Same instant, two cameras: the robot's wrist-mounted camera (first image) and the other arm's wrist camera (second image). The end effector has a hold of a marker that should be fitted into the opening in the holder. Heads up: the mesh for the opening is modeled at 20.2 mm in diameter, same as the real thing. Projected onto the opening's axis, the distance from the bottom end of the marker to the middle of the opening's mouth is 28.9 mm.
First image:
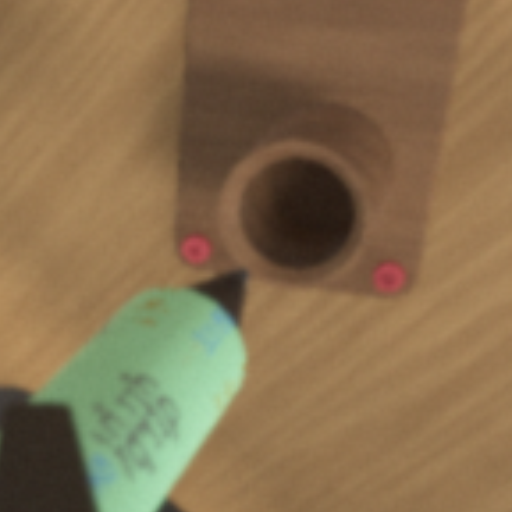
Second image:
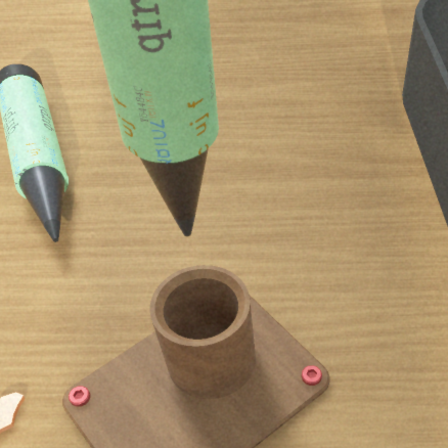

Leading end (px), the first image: (242, 273)
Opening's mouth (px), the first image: (293, 217)
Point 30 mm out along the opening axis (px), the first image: (251, 278)
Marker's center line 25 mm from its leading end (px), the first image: (188, 338)
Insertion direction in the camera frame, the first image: [0.39, -0.45, 0.80]
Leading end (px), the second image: (187, 233)
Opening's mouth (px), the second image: (200, 303)
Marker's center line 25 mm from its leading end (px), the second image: (173, 149)
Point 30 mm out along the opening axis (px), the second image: (183, 226)
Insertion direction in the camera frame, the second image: [0.02, 0.59, 0.81]
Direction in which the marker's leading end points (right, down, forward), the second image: [-0.01, 0.57, 0.82]
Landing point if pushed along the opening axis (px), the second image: (202, 307)
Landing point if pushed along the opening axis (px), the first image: (284, 215)

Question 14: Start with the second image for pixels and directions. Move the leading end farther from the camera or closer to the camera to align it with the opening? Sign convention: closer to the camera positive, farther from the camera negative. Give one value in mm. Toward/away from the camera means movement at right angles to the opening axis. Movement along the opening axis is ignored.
-1.5

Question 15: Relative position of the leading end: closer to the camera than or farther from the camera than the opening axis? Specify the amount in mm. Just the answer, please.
1.5 mm closer

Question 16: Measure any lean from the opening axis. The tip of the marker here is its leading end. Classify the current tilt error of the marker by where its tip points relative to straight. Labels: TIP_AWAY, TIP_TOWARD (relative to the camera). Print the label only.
TIP_AWAY

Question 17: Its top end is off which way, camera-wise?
Toward the camera.

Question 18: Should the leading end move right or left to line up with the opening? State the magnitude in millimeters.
0.5 mm left

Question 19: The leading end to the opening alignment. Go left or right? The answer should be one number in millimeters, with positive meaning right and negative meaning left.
-0.5
